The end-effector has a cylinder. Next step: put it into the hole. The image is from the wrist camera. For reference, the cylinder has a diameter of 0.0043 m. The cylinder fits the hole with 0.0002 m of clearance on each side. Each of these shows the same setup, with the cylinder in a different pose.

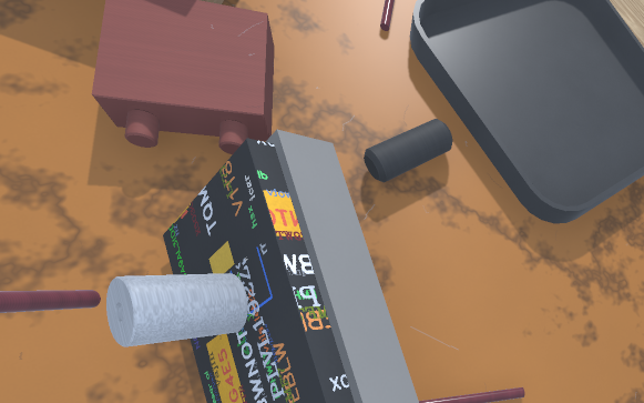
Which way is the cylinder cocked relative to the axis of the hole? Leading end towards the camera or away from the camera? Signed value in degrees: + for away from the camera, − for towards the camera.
34.8
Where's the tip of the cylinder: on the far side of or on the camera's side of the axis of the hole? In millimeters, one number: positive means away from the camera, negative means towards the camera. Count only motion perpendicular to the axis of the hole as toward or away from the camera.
0
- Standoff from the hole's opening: 5 mm

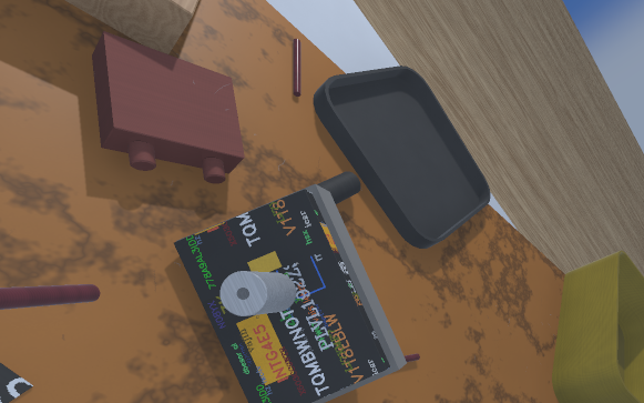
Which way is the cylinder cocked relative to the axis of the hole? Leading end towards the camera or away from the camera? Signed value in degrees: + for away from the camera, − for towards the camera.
0.1
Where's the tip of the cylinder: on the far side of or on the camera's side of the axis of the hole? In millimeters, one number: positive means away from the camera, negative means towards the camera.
-2
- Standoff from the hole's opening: 68 mm

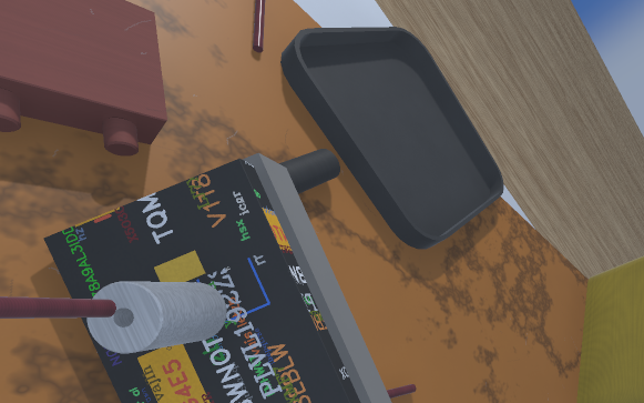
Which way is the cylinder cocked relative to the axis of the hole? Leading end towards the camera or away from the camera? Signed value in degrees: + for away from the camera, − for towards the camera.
-6.8
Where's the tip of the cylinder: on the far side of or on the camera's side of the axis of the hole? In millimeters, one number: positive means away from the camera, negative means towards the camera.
1
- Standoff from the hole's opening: 2 mm

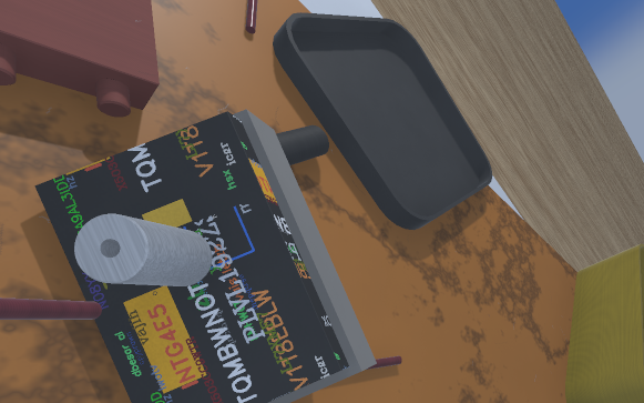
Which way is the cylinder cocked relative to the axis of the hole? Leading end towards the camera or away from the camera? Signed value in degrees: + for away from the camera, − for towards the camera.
-0.4
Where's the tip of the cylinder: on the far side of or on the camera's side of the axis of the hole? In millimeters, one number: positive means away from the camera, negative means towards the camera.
-2
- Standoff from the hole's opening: 6 mm

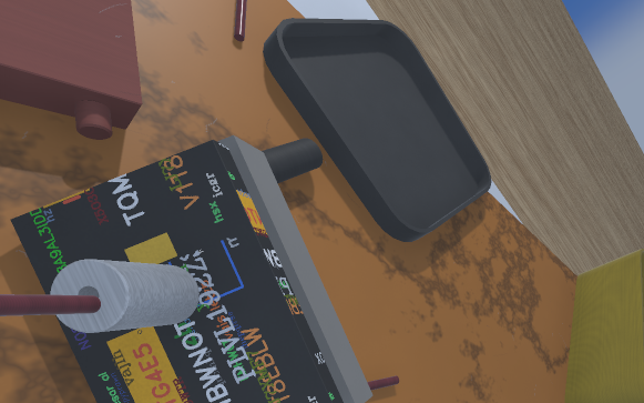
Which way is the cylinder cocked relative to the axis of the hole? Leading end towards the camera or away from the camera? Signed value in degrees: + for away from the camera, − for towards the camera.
-0.1
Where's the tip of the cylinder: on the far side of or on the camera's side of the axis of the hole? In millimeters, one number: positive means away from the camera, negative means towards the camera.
-1
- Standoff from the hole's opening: 0 mm

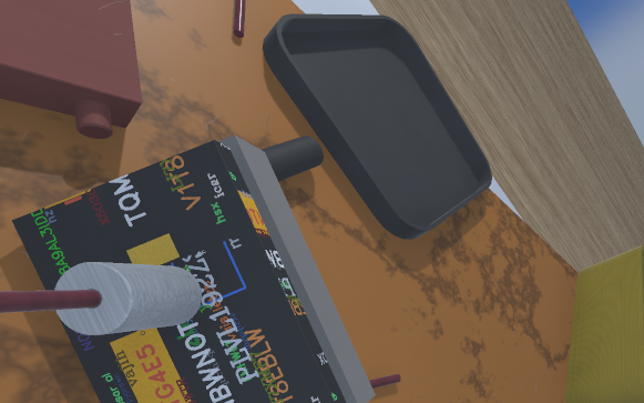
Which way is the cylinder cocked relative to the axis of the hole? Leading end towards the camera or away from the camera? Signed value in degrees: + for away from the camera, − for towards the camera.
0.0
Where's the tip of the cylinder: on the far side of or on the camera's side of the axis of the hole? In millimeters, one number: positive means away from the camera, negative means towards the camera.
0
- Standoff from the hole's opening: 0 mm

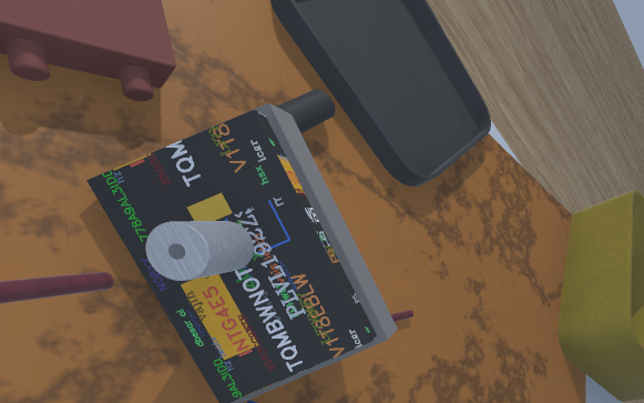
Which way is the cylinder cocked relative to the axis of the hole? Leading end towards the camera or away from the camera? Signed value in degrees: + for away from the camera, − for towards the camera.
-7.4
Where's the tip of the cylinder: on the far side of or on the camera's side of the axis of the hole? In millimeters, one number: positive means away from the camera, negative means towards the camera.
-1
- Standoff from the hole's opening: 28 mm

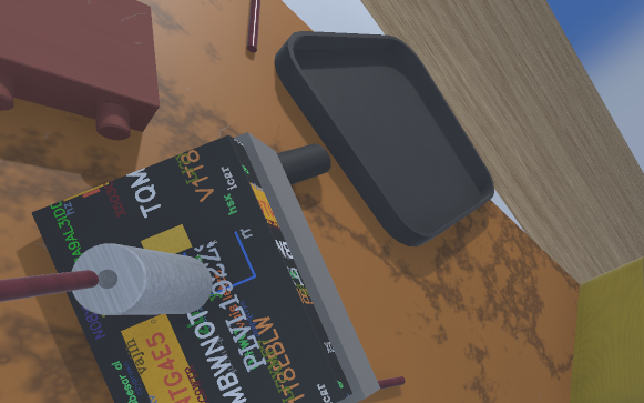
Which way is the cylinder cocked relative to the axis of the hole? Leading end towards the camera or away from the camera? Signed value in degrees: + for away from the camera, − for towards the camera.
1.5
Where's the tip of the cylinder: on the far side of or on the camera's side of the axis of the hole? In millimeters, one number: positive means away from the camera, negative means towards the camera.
1
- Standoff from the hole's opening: 3 mm
